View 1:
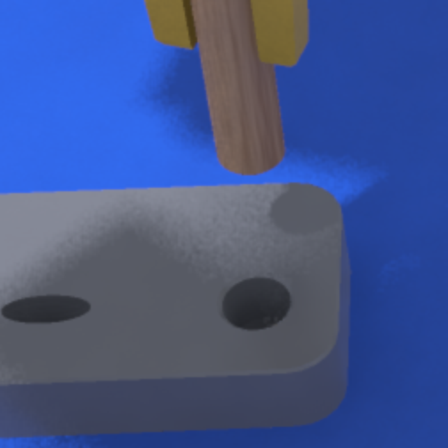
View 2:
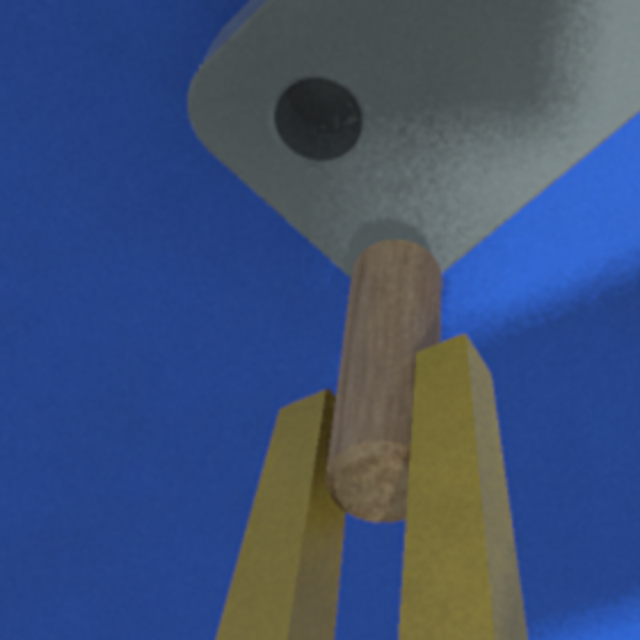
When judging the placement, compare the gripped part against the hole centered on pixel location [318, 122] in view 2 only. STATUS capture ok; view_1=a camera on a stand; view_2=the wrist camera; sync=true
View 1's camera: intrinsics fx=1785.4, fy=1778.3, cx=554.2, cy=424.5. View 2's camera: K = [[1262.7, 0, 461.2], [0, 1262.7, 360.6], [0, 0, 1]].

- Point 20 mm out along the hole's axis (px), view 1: (236, 213)
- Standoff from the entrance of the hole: 15.5 mm
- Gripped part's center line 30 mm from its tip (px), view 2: (384, 443)
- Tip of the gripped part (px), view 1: (251, 156)
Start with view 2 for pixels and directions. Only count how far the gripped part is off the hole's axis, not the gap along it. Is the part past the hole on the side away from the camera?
Yes
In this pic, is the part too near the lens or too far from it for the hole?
Too far
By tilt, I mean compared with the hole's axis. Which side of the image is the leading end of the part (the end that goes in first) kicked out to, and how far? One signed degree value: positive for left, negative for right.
2.3°
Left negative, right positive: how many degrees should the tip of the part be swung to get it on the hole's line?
2.3°
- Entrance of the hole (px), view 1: (255, 300)
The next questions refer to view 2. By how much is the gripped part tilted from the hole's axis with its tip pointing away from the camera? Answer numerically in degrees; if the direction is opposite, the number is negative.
-3.5
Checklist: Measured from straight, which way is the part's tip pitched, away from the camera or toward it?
The tip is pitched 3.5° toward the camera.
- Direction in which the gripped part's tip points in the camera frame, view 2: [0.00, -0.60, 0.80]
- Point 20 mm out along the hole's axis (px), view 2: (295, 194)
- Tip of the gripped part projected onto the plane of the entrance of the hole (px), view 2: (405, 213)
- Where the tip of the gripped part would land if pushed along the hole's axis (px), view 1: (265, 224)
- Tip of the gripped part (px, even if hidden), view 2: (397, 273)
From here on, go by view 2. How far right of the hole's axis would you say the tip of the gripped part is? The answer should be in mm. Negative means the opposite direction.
12.9
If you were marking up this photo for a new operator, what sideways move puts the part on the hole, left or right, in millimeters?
Left, 12.9 mm
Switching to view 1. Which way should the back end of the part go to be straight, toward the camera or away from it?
Toward the camera, by 3.4°.
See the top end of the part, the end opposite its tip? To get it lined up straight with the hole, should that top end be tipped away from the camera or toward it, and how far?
Toward the camera, 3.4 degrees.
